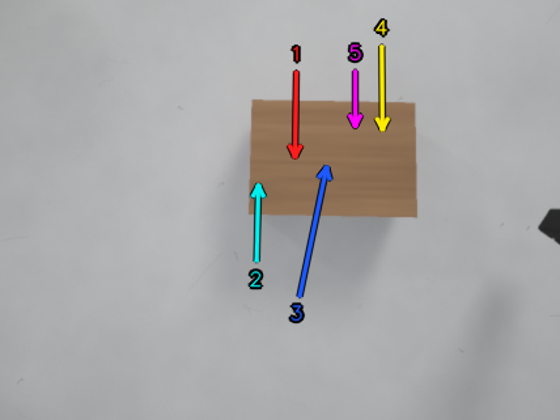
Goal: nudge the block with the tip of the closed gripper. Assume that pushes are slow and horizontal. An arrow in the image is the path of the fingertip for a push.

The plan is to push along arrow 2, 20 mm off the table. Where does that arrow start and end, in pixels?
From (256, 260) to (258, 185)

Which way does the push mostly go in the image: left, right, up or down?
up

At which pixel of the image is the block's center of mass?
(328, 161)

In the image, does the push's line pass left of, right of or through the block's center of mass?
Left of it

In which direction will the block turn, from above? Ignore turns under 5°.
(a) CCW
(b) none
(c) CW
c
